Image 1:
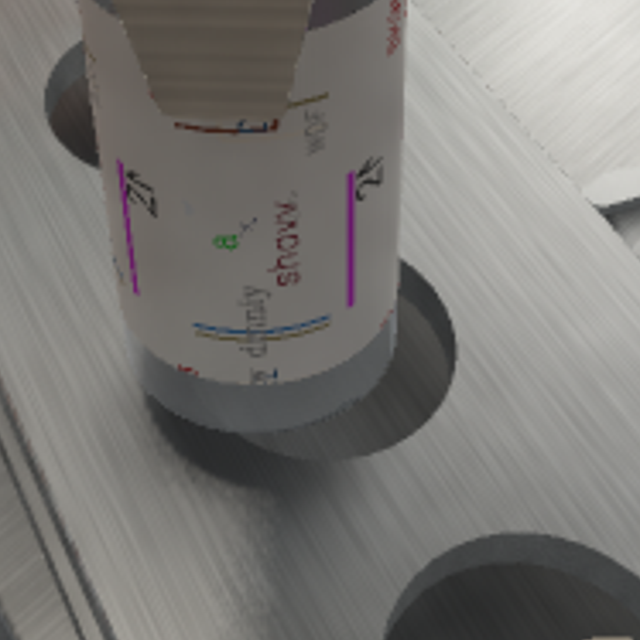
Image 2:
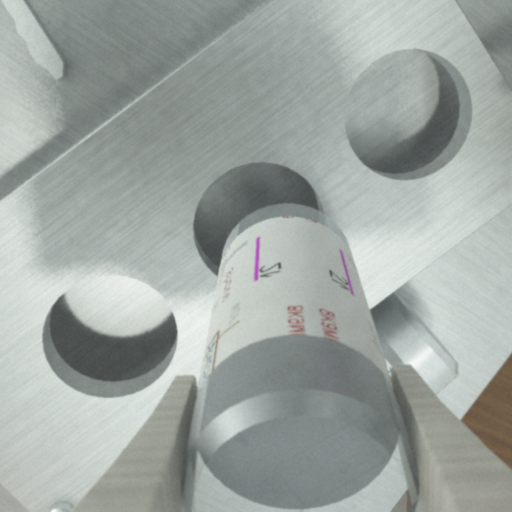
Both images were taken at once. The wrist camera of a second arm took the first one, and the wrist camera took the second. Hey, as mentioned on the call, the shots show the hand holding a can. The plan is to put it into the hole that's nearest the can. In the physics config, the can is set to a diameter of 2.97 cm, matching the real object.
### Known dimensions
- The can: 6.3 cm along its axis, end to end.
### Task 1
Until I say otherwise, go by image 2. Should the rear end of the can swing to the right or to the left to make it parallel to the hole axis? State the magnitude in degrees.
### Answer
Right, 8.4 degrees
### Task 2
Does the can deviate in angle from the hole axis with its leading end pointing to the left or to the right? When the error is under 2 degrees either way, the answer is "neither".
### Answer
Right
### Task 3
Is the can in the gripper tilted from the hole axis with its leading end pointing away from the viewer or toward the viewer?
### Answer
Toward
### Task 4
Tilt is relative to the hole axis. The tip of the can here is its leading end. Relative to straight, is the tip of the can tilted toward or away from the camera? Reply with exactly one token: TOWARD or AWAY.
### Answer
TOWARD
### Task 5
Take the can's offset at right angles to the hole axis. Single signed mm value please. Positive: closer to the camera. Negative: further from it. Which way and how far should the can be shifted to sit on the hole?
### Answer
7.6
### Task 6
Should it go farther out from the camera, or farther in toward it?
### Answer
Farther in toward the camera, 7.6 mm.
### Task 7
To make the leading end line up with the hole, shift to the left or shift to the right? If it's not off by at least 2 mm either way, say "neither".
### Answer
Left
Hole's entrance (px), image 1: (319, 338)
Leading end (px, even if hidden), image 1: (260, 338)
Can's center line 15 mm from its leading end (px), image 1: (255, 239)
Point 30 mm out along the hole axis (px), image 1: (335, 166)
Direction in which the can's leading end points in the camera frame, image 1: [0.04, 0.81, 0.59]
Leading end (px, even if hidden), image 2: (286, 260)
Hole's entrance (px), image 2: (259, 226)
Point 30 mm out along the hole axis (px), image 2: (276, 279)
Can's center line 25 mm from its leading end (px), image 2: (290, 322)
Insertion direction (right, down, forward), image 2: [-0.12, -0.17, 0.98]
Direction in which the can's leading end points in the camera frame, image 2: [0.01, -0.25, 0.97]
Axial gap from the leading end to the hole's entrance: 6.3 mm
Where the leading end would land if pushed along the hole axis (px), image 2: (282, 250)
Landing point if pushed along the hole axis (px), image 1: (259, 370)
